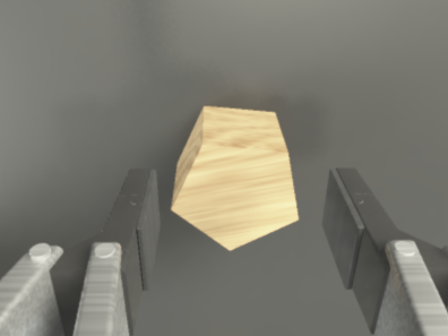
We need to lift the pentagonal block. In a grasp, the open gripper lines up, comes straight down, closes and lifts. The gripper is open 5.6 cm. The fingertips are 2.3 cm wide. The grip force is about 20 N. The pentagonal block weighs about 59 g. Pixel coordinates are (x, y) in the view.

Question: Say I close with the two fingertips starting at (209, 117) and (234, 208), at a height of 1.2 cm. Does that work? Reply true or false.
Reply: false
